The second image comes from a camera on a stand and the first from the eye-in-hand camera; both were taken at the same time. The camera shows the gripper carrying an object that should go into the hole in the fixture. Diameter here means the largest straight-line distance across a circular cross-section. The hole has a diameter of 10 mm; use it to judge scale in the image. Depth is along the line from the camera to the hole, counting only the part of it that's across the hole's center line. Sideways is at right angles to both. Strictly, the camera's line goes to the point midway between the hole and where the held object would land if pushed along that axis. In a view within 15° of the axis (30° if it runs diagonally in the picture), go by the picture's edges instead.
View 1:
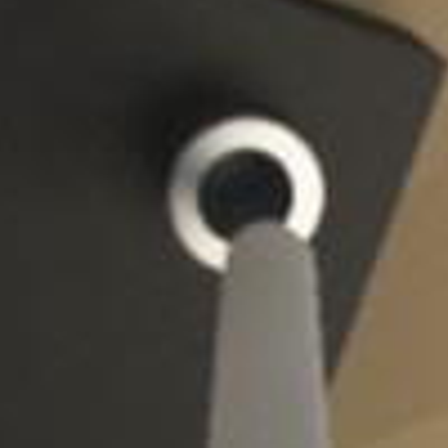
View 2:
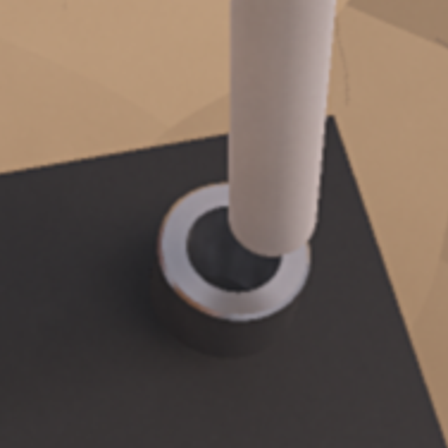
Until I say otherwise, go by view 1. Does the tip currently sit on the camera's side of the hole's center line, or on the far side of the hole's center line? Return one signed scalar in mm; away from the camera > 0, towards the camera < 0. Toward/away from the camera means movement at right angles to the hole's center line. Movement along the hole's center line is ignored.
3.1
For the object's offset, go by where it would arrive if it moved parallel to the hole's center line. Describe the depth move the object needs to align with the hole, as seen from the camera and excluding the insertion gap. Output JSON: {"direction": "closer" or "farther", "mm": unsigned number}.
{"direction": "closer", "mm": 3.1}
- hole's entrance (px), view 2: (234, 248)
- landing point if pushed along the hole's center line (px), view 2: (256, 270)
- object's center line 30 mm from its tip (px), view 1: (268, 392)
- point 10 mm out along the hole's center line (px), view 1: (260, 225)
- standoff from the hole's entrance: 12.3 mm
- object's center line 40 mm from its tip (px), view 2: (280, 36)
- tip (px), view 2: (271, 215)
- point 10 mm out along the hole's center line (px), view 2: (246, 204)
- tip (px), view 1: (268, 266)
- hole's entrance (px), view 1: (246, 196)
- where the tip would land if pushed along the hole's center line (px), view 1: (250, 228)
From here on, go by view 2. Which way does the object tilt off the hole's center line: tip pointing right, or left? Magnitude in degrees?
right, 5 degrees
